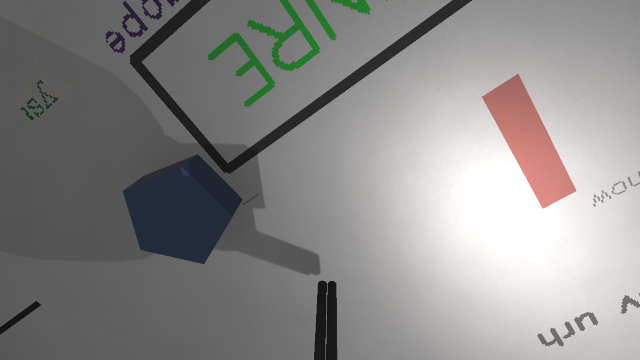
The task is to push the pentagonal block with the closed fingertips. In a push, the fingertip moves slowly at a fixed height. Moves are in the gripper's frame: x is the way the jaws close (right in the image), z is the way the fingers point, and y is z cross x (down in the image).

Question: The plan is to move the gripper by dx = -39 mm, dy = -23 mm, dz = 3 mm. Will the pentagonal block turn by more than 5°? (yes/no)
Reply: no

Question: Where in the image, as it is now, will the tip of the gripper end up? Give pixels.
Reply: [212, 229]

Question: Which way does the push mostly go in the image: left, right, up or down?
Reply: left

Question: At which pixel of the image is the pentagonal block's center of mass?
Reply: [184, 210]

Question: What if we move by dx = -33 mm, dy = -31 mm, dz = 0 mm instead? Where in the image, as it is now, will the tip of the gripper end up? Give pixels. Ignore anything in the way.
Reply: [225, 216]

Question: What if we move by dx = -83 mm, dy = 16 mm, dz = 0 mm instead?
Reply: [113, 312]

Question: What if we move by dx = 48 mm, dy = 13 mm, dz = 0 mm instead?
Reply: [455, 316]
